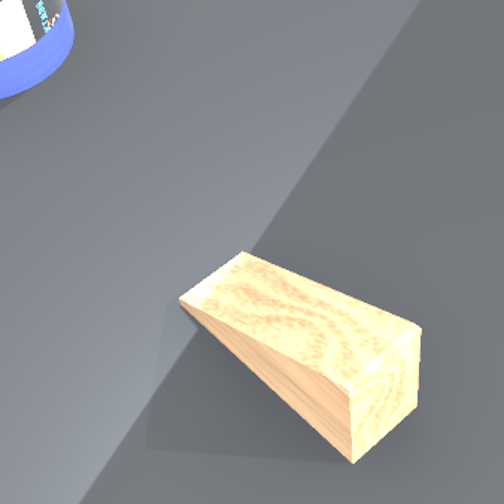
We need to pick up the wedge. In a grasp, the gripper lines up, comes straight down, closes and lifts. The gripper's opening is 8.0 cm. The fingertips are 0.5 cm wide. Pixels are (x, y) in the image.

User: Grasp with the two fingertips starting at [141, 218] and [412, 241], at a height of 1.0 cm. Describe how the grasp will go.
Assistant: The fingers miss it, and close on air.
